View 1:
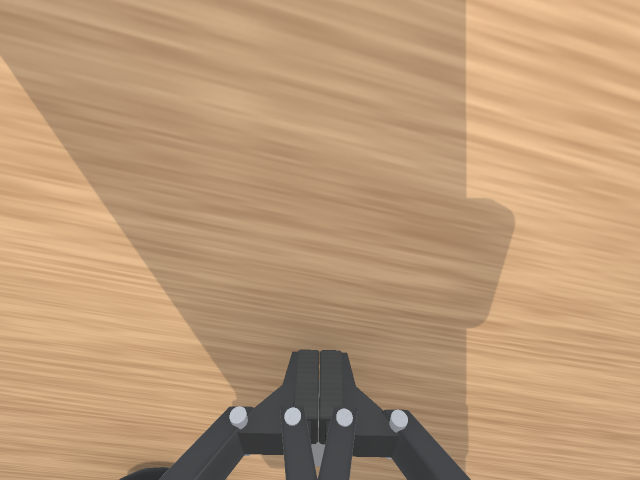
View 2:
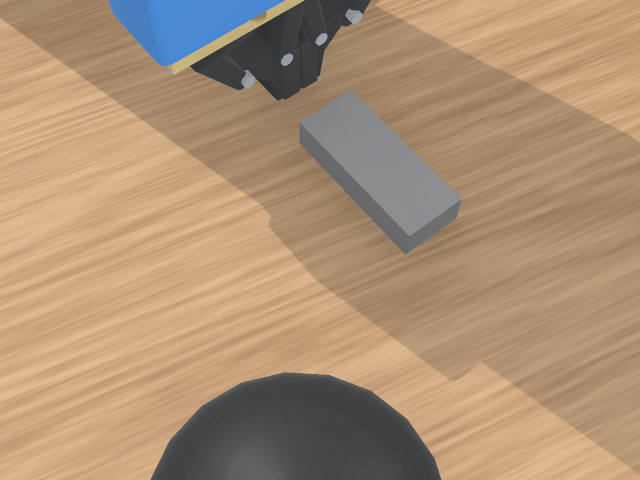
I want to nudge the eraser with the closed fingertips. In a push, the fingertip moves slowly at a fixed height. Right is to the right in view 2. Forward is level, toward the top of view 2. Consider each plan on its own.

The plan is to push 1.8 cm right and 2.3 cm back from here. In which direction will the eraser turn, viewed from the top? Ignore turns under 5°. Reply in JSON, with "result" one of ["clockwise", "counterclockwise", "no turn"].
{"result": "no turn"}

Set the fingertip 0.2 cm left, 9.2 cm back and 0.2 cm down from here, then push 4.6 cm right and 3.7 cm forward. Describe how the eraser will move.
It slides, and turns counterclockwise by about 45° (seen from above).

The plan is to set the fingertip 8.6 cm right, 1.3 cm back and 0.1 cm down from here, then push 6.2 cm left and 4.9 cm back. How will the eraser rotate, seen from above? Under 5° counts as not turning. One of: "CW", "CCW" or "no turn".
CW

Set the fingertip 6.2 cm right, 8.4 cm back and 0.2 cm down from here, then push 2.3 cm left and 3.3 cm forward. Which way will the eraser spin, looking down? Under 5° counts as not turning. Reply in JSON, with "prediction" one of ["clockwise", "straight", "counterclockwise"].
{"prediction": "straight"}

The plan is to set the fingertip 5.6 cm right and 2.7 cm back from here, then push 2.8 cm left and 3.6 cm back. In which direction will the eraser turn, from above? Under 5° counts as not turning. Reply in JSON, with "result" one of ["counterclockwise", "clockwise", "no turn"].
{"result": "clockwise"}

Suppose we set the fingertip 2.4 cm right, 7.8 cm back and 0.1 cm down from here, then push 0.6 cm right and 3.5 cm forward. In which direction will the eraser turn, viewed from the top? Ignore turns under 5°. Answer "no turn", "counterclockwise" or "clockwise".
counterclockwise

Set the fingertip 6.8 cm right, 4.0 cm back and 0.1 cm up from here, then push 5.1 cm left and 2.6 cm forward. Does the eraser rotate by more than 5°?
Yes

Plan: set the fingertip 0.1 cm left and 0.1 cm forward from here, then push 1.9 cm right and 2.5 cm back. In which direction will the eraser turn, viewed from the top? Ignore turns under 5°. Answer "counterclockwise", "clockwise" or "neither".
neither

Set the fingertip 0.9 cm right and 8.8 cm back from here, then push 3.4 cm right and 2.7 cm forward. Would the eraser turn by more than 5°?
Yes.
